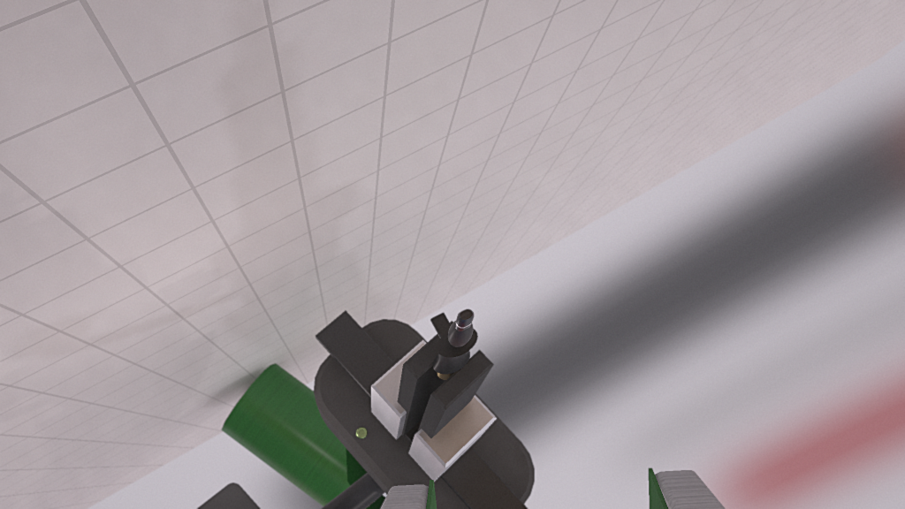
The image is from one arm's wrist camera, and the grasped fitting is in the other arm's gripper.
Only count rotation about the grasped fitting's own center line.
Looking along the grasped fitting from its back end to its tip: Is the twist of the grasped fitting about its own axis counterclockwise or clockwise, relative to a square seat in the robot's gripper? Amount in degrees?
counterclockwise, 15°
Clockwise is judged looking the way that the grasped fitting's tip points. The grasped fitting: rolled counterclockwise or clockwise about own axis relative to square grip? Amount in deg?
counterclockwise, 15°
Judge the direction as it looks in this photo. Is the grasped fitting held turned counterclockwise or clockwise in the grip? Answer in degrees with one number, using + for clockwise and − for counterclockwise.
15
